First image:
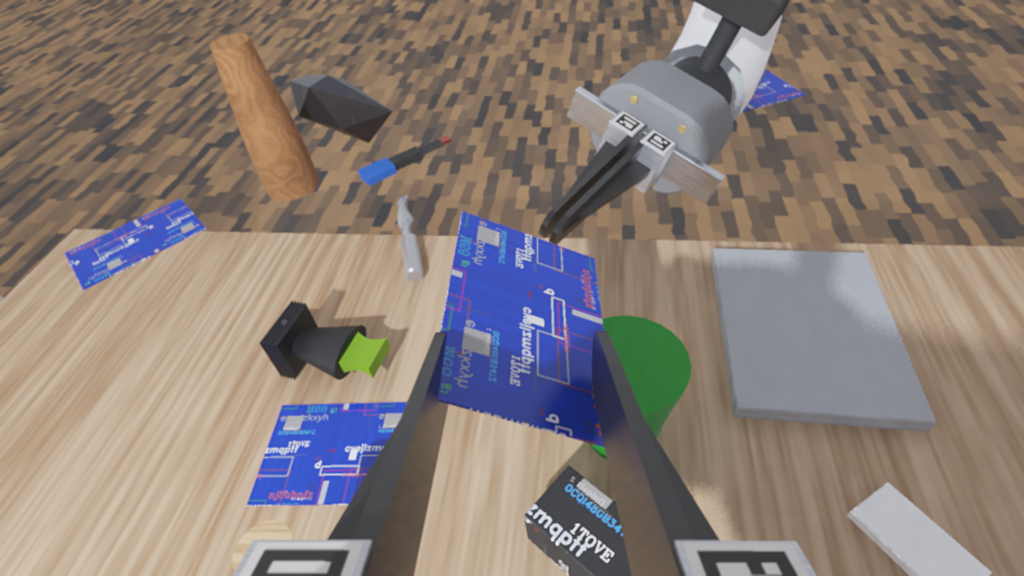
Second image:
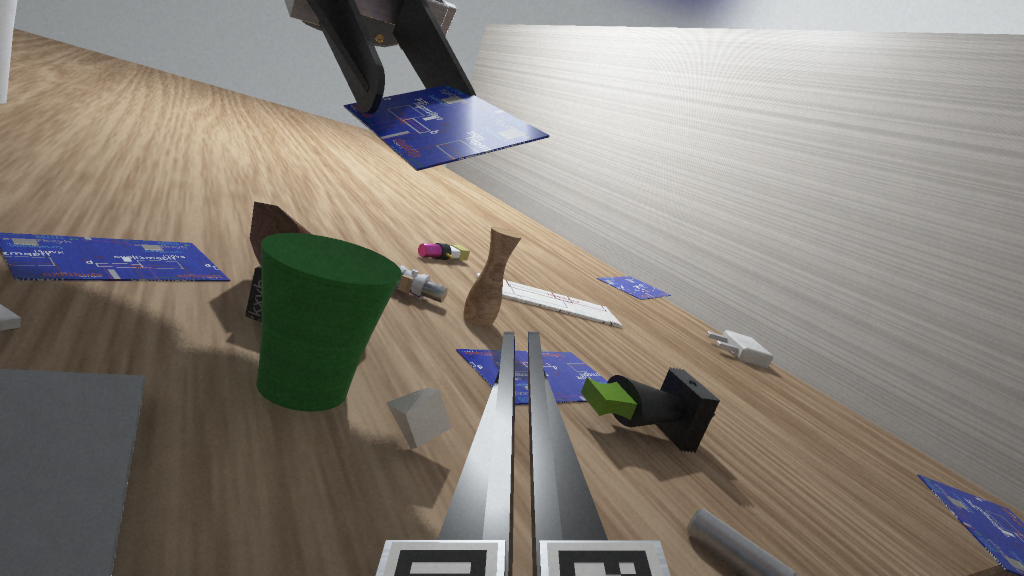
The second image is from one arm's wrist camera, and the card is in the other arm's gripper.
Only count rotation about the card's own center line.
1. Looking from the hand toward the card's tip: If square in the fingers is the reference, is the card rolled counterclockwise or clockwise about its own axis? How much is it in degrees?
clockwise, 23 deg
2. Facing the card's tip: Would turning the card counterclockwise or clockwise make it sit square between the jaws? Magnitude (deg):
clockwise, 23 deg
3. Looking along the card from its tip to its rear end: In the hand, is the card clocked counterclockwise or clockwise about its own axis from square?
counterclockwise
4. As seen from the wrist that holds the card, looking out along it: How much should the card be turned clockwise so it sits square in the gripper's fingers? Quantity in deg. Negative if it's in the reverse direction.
-23
